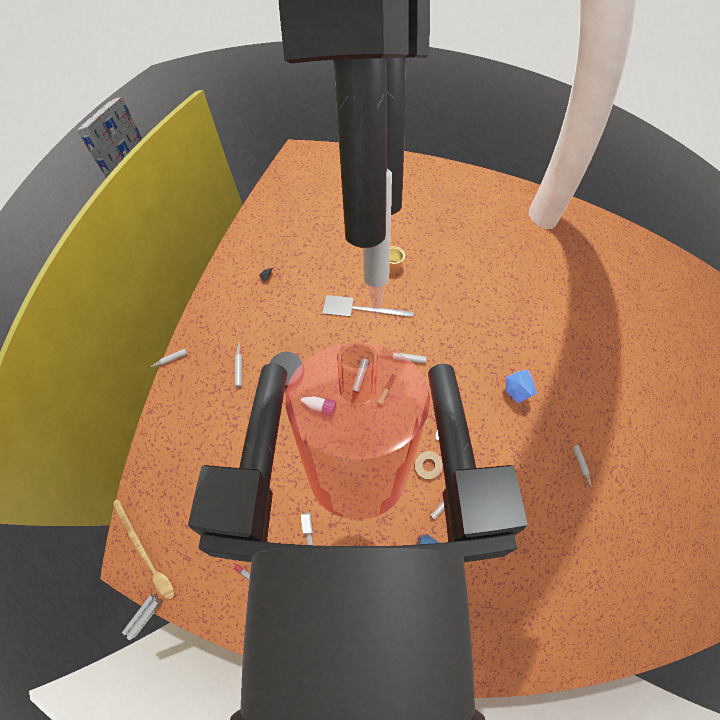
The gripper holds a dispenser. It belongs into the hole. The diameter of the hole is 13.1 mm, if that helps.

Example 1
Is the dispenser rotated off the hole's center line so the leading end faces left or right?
right

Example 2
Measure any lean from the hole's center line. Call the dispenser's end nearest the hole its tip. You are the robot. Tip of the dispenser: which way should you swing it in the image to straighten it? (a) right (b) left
b

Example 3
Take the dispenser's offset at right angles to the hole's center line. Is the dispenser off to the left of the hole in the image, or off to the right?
It's off to the right.

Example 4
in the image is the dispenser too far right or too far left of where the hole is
too far right

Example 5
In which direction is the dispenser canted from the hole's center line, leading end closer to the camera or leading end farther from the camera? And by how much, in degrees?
farther, 5°

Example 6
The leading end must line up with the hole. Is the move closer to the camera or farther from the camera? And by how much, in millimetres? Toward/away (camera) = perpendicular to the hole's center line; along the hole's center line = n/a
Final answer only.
closer, 18 mm

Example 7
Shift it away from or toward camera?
Toward
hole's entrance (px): [357, 355]
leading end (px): [376, 317]
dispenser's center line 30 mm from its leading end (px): [376, 259]
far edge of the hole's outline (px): [358, 344]
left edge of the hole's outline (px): [341, 355]
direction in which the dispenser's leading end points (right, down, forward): [0.03, 0.62, 0.78]
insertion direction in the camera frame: [0.00, 0.69, 0.73]
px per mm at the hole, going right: 2.5

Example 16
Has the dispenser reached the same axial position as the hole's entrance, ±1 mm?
no
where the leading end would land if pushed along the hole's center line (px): [375, 326]
